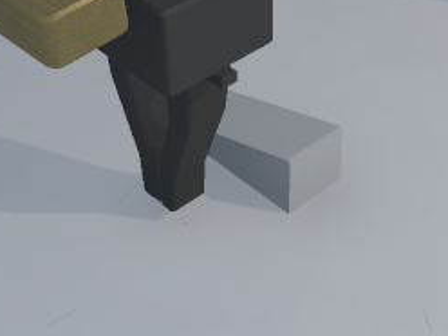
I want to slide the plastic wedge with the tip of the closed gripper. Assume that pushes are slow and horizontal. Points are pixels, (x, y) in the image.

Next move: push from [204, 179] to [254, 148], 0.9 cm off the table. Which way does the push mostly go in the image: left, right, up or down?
right

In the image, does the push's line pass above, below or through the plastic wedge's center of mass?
Through it

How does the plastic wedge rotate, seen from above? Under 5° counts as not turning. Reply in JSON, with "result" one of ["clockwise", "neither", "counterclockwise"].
{"result": "neither"}
